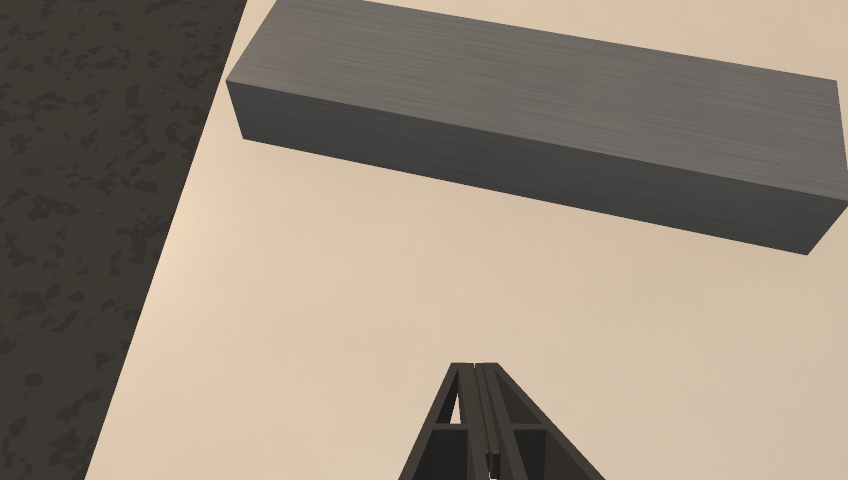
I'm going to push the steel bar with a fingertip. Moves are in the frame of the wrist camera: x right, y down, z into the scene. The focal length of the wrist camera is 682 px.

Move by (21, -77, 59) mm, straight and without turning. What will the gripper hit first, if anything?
The steel bar
